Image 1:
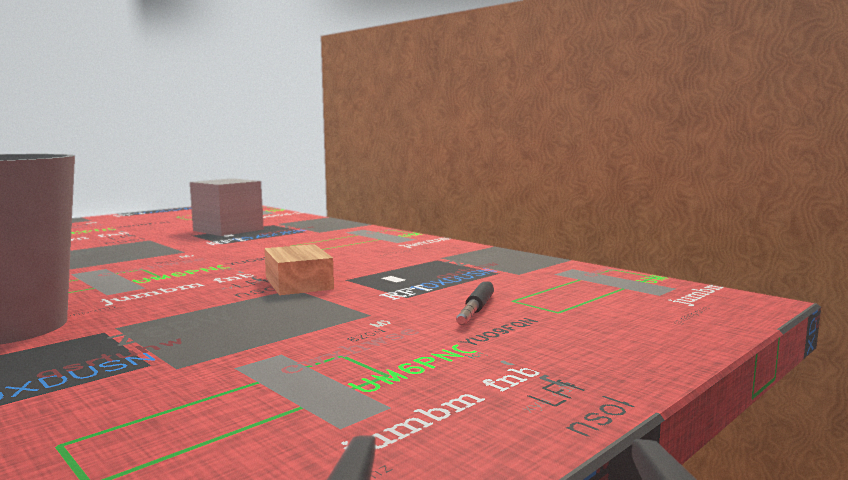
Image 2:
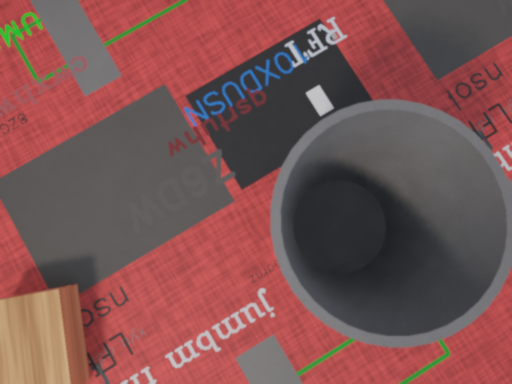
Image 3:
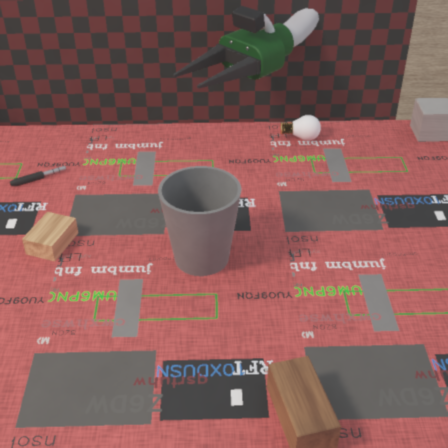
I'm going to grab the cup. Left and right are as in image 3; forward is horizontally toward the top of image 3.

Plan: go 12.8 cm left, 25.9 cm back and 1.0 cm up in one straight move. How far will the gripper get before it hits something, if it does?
All the way
